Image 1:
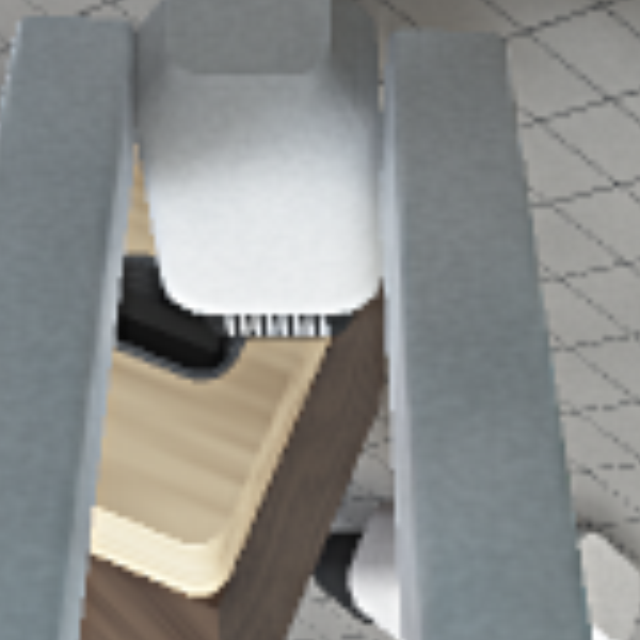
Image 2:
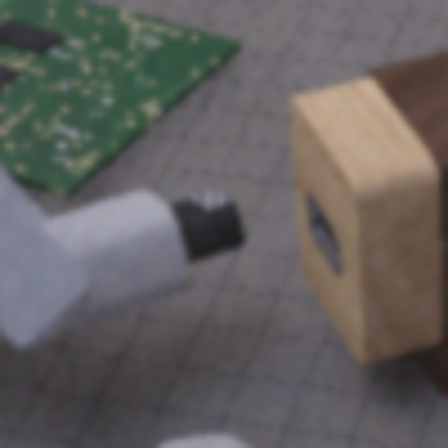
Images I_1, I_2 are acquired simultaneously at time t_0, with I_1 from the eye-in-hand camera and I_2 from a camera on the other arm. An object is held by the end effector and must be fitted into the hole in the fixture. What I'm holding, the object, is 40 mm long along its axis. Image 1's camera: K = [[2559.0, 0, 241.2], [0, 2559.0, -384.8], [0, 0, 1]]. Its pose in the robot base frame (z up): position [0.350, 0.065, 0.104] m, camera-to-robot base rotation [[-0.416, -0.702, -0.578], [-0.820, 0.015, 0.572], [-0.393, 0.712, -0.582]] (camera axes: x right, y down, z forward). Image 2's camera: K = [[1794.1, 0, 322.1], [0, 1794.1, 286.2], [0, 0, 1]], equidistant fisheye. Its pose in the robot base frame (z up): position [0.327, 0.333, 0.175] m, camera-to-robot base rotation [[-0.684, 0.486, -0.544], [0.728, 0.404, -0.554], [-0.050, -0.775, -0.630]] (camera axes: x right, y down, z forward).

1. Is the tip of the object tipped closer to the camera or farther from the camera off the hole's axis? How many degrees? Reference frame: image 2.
Farther, 2°

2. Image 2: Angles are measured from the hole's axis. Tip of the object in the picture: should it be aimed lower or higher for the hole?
lower

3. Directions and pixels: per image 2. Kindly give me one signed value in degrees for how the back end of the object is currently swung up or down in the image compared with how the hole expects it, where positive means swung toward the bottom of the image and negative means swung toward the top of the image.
+3°

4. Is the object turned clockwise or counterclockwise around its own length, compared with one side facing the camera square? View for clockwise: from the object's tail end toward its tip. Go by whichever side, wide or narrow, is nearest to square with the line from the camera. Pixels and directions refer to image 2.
Clockwise

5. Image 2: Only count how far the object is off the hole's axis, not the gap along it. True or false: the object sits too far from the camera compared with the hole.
True

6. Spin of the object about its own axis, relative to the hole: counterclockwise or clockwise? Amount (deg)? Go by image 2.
Counterclockwise, 21°

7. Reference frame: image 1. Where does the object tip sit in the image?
(279, 298)

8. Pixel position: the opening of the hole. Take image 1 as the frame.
(167, 315)

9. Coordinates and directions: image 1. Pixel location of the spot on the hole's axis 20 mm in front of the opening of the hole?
(157, 205)

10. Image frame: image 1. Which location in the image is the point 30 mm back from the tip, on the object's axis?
(257, 96)

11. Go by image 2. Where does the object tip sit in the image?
(230, 217)

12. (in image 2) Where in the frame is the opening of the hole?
(323, 233)

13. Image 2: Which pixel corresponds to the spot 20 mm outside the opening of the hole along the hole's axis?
(186, 271)

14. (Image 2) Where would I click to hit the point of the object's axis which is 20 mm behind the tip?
(98, 261)

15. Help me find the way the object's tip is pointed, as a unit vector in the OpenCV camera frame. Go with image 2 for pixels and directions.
[0.91, -0.31, 0.28]

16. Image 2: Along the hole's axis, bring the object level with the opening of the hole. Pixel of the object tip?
(299, 198)

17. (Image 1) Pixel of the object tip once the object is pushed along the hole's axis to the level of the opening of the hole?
(280, 352)
